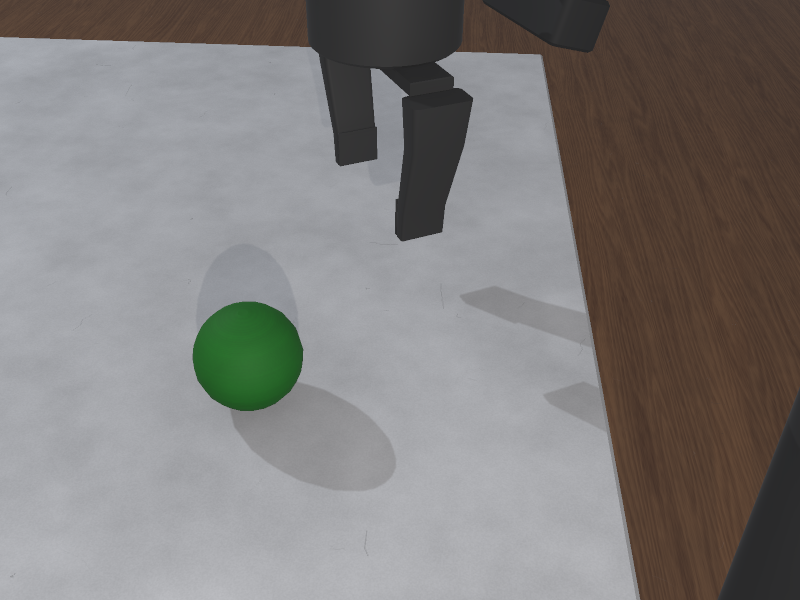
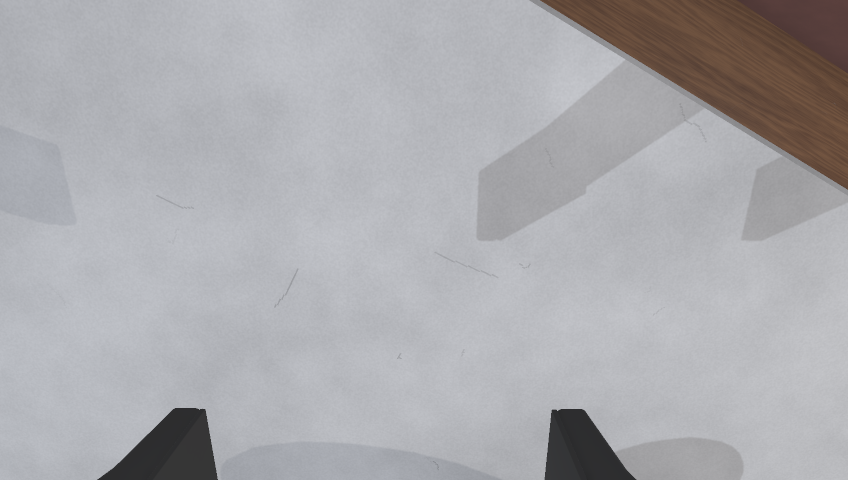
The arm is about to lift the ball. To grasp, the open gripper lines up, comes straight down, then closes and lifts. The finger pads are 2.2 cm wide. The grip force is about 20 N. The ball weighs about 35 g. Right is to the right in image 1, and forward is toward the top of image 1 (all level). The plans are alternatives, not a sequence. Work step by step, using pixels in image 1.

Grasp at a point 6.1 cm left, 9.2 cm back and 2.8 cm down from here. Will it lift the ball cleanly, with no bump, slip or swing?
Open fingertips: (224, 307) and (270, 406)
Their height above the table: 2.7 cm
Way in: clear.
The fingers overlap it by 2.1 cm from their tips.
Width at the pads: 4.7 cm
Once gripped, the pads press on it about 10° from head-on.
Weight: about 35 g
Center of mass: (248, 356), 0.2 cm horizontally from the middle of where it's gripped
The pads can hold that.
Answer: Yes.

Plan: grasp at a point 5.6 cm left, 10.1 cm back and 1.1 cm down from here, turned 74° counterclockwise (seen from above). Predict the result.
Open fingertips: (160, 343) and (336, 328)
Their height above the table: 4.4 cm
Way in: clear.
The fingers overlap it by 0.4 cm from their tips.
They meet a corner or a slope.
That's too steep for friction to hold.
Answer: It slips out of the fingers as they lift.

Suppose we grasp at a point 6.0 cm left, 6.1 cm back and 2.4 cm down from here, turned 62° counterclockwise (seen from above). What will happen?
Open fingertips: (179, 298) and (333, 306)
Their height above the table: 3.1 cm
Way in: clear.
The fingers overlap it by 0.8 cm from their tips.
They meet a corner or a slope.
That's too steep for friction to hold.
Answer: It slips out as the fingers close.

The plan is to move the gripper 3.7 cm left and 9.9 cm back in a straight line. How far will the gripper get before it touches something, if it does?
Path of the gripper's tip: (385, 194) to (294, 312)
Height above the table: 5.5 cm to 5.5 cm
Nothing is in the way.
Answer: All the way

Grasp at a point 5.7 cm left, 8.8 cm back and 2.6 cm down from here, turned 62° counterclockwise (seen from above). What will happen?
Open fingertips: (173, 338) and (336, 347)
Their height above the table: 3.0 cm
Way in: clear.
The fingers overlap it by 1.9 cm from their tips.
Width at the pads: 4.5 cm
Once gripped, the pads press on it about 10° from head-on.
Weight: about 35 g
Center of mass: (248, 356), 0.2 cm horizontally from the middle of where it's gripped
The pads can hold that.
Answer: It's held firmly, and lifts cleanly.
